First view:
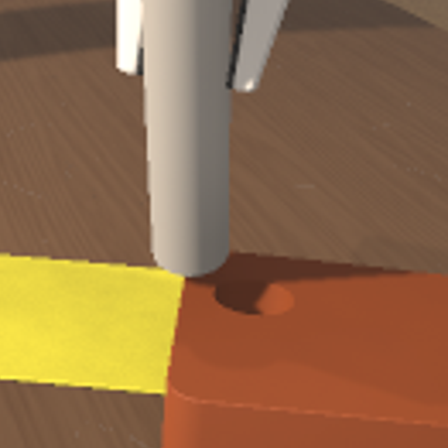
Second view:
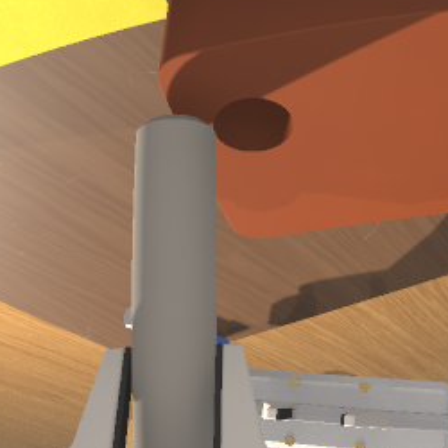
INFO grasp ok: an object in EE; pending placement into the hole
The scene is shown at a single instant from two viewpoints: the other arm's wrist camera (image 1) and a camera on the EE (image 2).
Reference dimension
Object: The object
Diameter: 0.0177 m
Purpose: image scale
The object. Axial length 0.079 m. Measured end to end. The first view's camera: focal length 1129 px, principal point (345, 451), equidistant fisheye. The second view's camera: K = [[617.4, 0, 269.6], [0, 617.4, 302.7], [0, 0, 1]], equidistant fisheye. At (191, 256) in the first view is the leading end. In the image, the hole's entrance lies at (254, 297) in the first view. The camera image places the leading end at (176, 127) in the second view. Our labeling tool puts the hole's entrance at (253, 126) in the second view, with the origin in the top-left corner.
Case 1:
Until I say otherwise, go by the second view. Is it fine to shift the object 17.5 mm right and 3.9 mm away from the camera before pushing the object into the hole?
No. Swing the object's rear end 19° towards the camera, pivoting on its leading end. Then make that move, and push it straight in.
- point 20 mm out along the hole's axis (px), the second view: (254, 194)
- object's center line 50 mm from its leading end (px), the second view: (174, 354)
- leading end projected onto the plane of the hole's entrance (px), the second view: (177, 112)
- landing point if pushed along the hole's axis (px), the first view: (189, 274)
